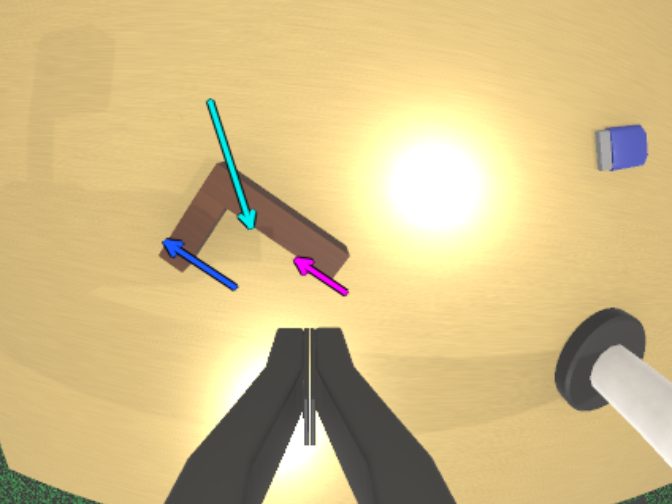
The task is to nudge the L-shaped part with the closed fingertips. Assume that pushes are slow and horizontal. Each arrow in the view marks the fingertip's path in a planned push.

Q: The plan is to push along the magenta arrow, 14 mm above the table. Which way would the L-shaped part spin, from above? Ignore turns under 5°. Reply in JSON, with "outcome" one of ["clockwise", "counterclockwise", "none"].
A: {"outcome": "none"}
